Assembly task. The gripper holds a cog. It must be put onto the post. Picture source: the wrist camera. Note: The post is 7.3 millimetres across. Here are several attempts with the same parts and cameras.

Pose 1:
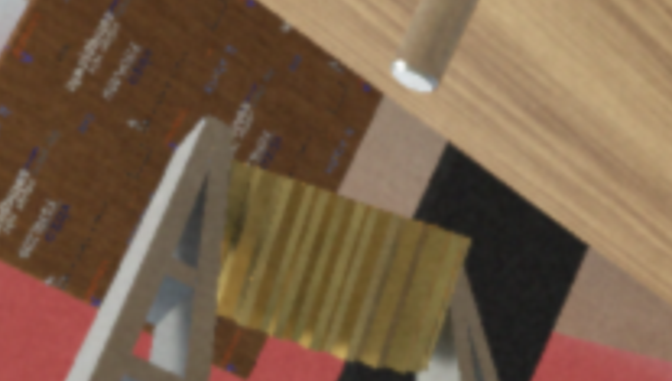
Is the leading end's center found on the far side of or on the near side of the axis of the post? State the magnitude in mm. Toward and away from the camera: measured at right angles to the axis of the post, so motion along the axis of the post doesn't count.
Far side, 4 mm
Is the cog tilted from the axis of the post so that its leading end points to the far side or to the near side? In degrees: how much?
Near side, 12 degrees
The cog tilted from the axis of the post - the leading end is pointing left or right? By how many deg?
Left, 7 degrees
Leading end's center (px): (341,195)
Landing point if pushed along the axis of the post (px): (396,82)

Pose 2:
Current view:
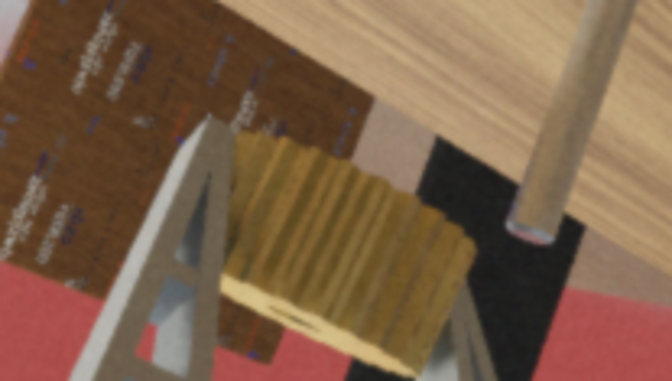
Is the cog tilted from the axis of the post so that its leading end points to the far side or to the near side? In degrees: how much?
Far side, 2 degrees
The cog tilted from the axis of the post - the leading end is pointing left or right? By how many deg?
Right, 4 degrees
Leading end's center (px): (352,196)
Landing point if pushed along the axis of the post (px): (366,159)

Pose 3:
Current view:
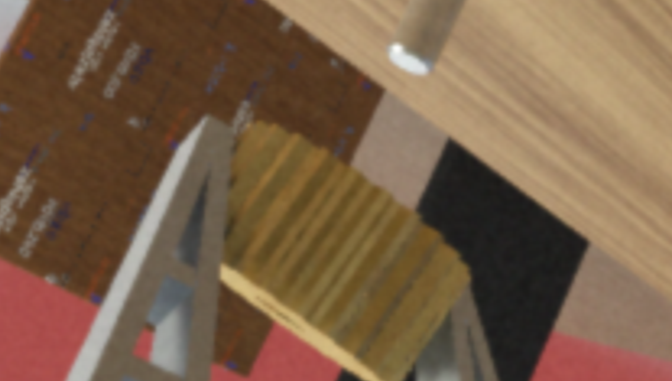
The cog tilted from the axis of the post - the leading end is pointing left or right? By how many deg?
Right, 10 degrees
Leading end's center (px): (358,203)
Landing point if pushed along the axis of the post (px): (421,69)

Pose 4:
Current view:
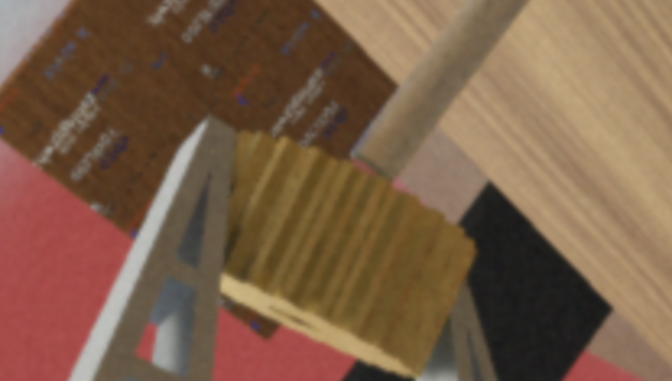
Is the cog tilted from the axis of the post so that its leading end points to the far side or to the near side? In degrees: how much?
Far side, 3 degrees
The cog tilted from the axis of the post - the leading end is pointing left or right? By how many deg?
Left, 11 degrees
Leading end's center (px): (352,196)
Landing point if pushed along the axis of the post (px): (370,172)

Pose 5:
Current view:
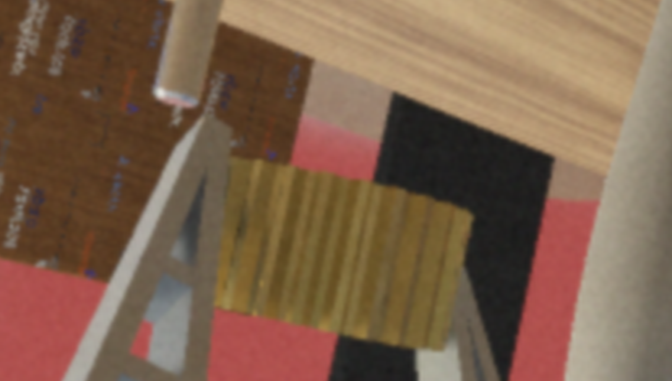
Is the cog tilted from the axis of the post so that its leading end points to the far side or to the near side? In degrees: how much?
Near side, 2 degrees
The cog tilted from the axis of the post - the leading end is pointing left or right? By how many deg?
Left, 1 degree
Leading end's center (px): (338,189)
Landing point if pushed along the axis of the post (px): (355,116)

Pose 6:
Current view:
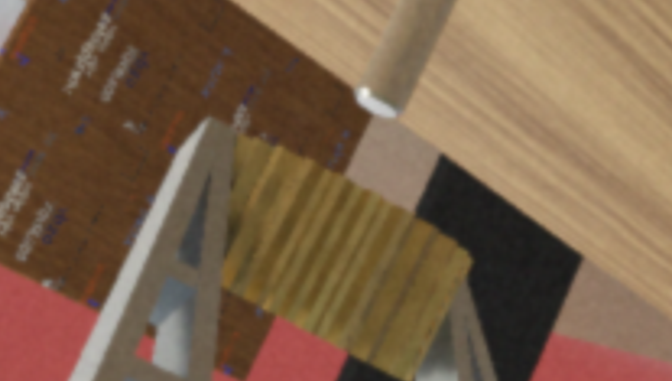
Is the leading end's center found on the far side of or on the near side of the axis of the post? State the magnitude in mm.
Far side, 4 mm
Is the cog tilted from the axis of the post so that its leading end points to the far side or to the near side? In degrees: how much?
Near side, 5 degrees
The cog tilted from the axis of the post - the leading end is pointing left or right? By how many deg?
Right, 2 degrees
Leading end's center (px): (351,199)
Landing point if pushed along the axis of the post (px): (388,120)

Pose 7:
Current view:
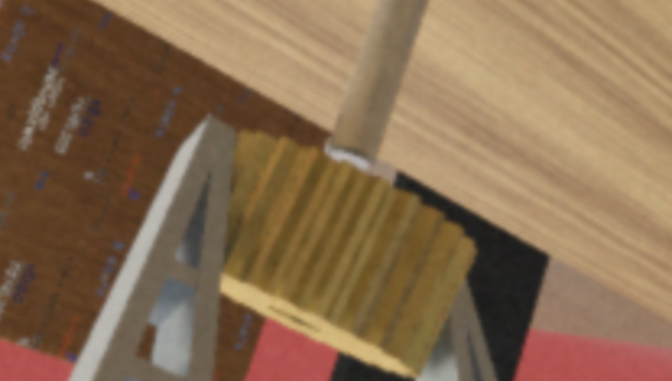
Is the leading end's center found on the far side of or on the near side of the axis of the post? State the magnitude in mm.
Near side, 4 mm
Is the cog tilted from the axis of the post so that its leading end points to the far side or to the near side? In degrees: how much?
Near side, 2 degrees
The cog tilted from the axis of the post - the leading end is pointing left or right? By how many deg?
Right, 7 degrees
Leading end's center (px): (352,196)
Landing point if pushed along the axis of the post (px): (365,157)

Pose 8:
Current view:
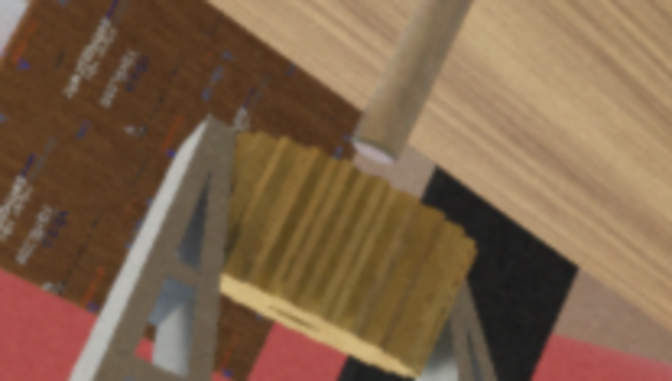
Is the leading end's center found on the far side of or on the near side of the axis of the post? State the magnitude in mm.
0 mm
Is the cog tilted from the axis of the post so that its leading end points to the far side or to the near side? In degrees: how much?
0 degrees
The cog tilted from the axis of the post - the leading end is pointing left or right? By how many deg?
0 degrees
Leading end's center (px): (352,196)
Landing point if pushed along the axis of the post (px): (373,153)
